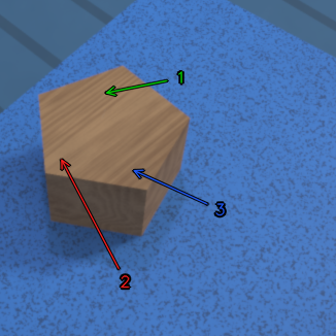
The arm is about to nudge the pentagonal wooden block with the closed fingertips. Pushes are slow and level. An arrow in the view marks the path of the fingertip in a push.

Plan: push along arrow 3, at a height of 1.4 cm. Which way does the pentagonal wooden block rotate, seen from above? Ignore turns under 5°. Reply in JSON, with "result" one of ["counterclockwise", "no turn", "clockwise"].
{"result": "no turn"}

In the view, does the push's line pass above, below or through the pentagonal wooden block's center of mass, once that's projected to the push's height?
Through it

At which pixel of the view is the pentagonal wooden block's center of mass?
(108, 152)

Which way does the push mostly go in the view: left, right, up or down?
left
